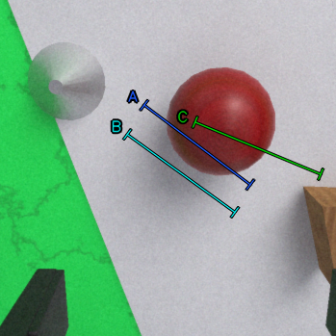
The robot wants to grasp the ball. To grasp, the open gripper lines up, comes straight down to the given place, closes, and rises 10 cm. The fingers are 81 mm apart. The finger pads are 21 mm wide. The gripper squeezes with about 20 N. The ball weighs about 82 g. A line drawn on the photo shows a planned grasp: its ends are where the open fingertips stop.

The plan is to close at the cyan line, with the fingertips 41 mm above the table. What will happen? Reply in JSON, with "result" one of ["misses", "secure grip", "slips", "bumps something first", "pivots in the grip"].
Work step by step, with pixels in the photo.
Open fingertips: (127, 134) and (234, 212)
Way in: clear.
The fingers overlap it by 7 mm from their tips.
They meet a corner or a slope.
That's too steep for friction to hold.
Answer: {"result": "slips"}
